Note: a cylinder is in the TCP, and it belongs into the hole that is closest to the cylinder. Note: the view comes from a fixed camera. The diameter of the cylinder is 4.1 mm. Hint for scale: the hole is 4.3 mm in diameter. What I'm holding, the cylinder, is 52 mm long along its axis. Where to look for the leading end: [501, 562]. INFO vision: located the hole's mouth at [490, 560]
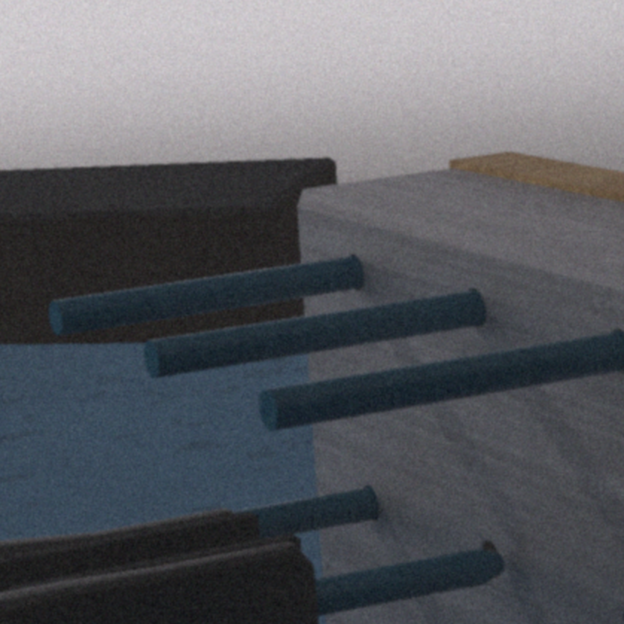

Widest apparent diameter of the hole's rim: 39 px
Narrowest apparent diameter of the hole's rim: 18 px
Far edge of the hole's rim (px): [481, 561]
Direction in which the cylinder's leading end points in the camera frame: [0.98, -0.17, 0.07]
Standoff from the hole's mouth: 0.9 mm
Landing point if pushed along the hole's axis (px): [508, 561]
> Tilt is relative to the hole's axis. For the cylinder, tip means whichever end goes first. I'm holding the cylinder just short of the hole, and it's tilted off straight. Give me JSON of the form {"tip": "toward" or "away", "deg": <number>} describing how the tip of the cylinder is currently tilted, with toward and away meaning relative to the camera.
{"tip": "toward", "deg": 13}
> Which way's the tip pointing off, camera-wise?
Toward the camera.
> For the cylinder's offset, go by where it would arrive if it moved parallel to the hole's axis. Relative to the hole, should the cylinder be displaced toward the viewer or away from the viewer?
Away from the viewer
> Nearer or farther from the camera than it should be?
nearer
